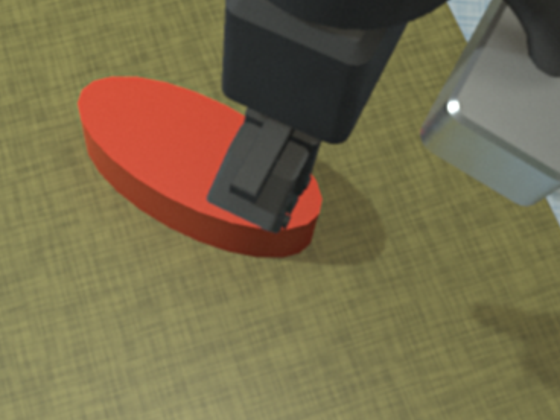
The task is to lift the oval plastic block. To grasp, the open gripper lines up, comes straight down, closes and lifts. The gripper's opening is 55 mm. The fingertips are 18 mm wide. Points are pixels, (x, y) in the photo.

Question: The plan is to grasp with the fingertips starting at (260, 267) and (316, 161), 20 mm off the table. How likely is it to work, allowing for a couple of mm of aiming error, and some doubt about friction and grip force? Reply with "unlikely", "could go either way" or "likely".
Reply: likely
